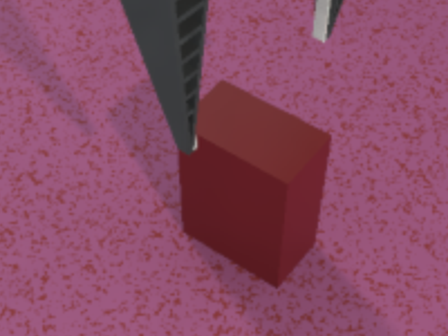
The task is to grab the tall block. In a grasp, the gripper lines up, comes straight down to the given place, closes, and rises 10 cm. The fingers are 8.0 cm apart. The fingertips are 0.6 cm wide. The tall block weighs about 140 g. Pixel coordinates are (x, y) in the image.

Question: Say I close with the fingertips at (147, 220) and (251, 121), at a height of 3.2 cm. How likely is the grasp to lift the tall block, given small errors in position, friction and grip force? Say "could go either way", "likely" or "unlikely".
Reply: likely
